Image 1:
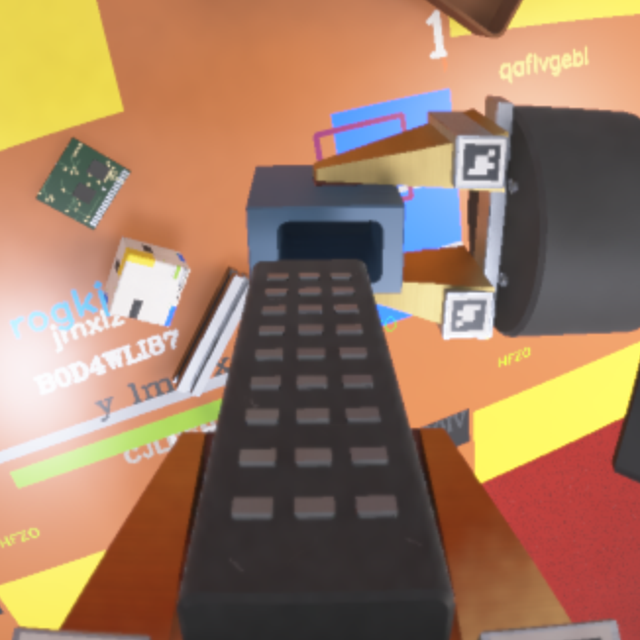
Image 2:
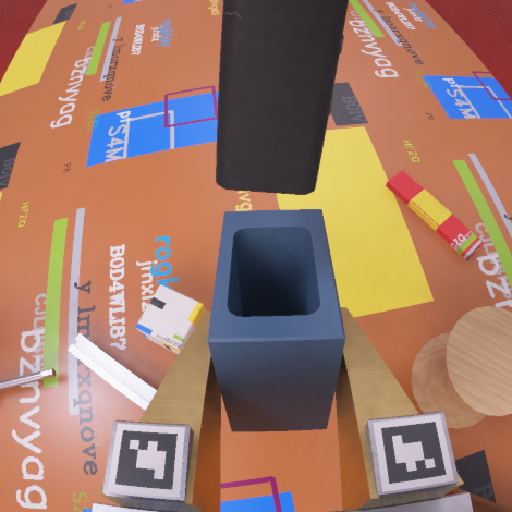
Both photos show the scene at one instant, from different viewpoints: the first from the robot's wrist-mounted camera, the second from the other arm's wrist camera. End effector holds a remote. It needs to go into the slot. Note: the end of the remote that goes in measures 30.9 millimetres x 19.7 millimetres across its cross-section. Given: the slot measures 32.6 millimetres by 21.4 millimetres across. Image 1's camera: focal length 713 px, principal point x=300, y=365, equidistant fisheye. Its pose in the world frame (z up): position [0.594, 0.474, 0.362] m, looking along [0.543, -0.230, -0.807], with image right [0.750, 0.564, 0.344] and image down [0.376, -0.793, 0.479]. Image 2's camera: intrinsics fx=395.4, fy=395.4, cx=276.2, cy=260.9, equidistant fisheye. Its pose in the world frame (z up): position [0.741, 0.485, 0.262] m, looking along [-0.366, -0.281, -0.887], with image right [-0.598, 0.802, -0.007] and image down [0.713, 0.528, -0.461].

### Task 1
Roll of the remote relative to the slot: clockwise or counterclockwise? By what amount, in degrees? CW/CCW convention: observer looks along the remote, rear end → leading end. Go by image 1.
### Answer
0.0°

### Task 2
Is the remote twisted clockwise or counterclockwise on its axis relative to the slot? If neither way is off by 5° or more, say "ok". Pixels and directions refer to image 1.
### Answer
ok

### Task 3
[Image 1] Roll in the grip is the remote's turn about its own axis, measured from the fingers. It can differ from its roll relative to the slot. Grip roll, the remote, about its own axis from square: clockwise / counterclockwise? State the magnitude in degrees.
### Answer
0.0°

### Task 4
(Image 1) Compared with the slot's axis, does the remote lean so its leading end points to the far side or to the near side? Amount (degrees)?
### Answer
6.8° to the far side

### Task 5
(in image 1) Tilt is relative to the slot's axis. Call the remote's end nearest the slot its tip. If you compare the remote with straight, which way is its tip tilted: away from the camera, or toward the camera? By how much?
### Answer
Away from the camera, 6.8 degrees

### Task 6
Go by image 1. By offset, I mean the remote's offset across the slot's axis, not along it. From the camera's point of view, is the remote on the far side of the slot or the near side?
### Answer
The far side

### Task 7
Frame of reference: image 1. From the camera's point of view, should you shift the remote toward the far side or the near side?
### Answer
The near side

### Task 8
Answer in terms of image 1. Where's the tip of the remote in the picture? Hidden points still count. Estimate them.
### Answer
x=309, y=293

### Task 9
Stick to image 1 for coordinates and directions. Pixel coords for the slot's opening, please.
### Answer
x=330, y=253

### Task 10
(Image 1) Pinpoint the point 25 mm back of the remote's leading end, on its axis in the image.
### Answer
x=310, y=326

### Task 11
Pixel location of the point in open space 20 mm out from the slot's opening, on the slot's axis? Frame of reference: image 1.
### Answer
x=332, y=280

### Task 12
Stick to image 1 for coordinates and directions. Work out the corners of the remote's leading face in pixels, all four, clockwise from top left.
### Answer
x=255, y=263, x=362, y=261, x=362, y=323, x=257, y=325

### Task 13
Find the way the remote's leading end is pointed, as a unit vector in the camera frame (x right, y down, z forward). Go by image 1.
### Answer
[0.01, -0.41, 0.91]

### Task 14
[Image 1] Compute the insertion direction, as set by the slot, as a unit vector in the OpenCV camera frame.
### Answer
[0.01, -0.52, 0.86]

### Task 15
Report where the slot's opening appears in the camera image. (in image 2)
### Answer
x=272, y=266

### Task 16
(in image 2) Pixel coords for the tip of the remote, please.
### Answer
x=265, y=157

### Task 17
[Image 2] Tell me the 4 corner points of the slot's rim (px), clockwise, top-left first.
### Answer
x=234, y=228, x=309, y=226, x=321, y=314, x=226, y=317

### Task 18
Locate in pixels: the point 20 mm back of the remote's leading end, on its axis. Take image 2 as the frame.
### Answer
x=274, y=71

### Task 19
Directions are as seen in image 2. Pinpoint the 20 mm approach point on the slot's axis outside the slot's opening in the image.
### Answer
x=270, y=199

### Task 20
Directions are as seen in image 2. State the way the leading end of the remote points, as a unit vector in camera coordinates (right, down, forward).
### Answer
[-0.10, 0.74, 0.67]

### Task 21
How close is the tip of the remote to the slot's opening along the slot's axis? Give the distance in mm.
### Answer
26.8 mm

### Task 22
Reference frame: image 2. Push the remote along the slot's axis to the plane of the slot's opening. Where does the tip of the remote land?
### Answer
x=269, y=249

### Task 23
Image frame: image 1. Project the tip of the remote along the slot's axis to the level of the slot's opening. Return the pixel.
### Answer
x=309, y=256
